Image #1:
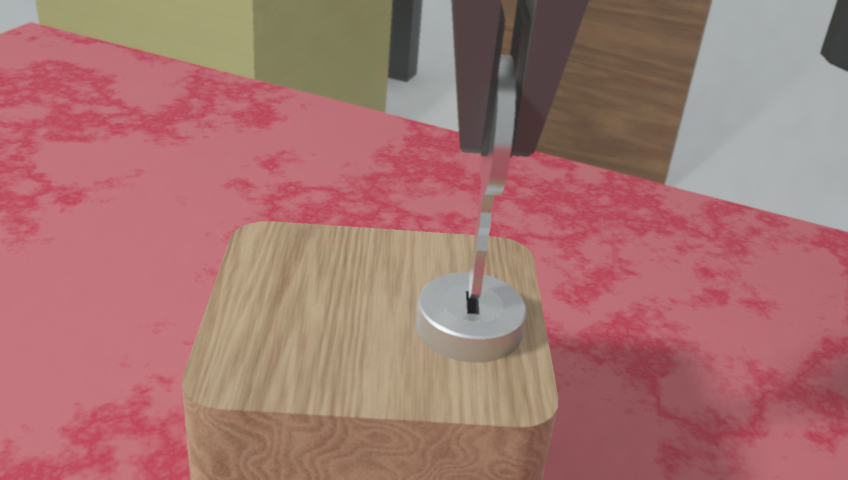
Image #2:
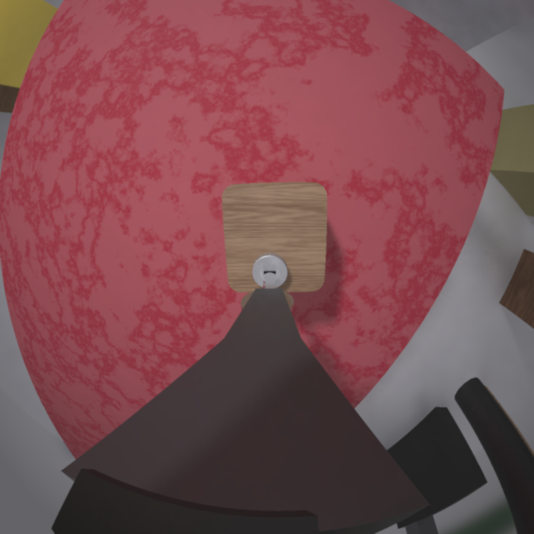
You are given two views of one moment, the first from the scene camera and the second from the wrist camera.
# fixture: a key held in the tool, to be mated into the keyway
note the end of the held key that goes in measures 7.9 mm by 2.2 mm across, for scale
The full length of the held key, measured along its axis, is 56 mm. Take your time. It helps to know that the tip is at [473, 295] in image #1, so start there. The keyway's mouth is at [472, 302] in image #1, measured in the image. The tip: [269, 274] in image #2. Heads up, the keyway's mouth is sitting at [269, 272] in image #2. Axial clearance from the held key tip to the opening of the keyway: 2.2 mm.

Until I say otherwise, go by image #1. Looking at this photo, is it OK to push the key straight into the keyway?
Yes. It's lined up and straight, so push it straight in.
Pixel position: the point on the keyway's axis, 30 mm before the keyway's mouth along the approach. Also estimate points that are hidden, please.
[487, 188]
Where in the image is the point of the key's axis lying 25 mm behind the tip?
[486, 200]
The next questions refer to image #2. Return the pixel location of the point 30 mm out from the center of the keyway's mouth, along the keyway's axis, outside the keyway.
[268, 291]
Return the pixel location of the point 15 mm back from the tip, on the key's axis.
[269, 282]
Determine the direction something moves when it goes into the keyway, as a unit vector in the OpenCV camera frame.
[0.04, -0.33, 0.94]
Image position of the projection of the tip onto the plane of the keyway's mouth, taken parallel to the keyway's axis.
[269, 273]
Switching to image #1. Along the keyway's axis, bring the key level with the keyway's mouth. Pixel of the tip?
[472, 302]
